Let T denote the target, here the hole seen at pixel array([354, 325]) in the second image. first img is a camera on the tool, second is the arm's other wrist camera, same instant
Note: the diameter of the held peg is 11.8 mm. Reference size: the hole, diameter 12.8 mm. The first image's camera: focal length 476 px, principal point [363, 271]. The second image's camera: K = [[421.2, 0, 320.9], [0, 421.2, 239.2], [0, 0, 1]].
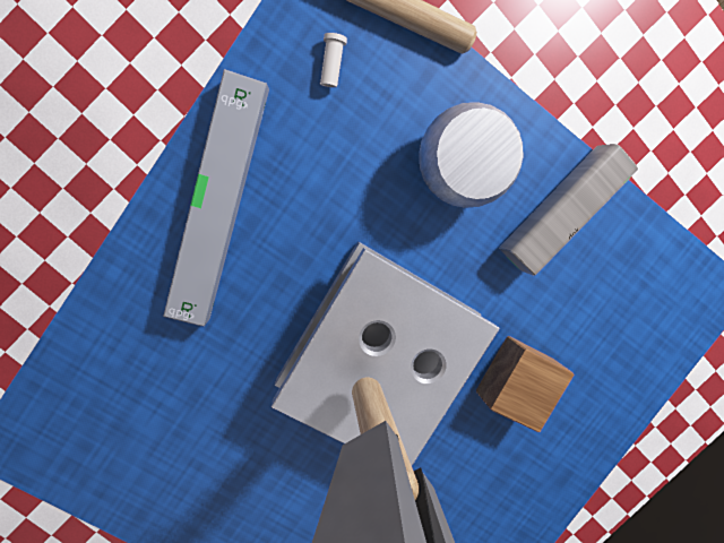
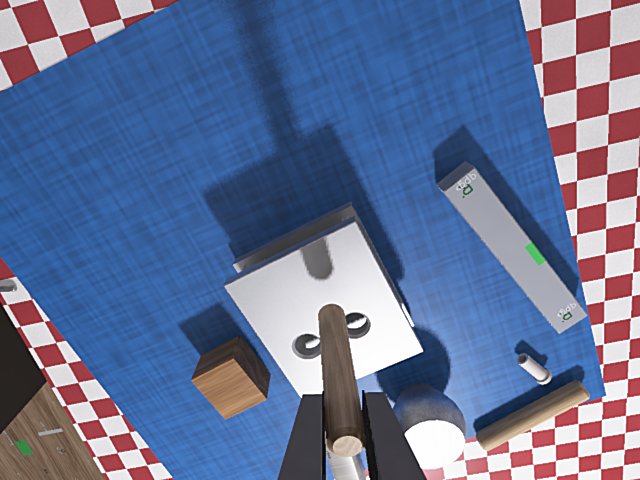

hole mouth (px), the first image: [377, 338]
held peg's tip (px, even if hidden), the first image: [366, 390]
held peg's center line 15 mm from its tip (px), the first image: [370, 405]
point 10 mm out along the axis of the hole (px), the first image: [380, 346]
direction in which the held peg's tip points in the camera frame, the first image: [-0.11, -0.13, 0.99]
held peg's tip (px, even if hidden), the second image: [331, 313]
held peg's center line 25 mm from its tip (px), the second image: [335, 348]
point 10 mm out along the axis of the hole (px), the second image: [356, 337]
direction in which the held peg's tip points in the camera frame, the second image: [-0.05, -0.39, 0.92]
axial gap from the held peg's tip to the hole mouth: 11.6 mm
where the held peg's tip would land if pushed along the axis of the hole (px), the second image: [330, 299]
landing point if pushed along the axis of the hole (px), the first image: [363, 378]

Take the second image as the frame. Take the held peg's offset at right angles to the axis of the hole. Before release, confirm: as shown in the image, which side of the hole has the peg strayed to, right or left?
Left

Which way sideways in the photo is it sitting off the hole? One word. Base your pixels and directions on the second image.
left

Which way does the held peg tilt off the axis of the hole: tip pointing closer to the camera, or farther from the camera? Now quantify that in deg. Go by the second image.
1° closer

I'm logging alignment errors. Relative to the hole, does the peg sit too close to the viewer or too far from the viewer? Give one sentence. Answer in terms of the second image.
It sits too close to the viewer.

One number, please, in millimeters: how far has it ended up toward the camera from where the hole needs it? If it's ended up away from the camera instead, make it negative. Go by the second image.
+15.3 mm

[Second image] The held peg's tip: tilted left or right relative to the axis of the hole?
left

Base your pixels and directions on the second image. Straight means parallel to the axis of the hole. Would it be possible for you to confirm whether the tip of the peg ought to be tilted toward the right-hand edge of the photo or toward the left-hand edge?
It ought to be tilted toward the right-hand edge.
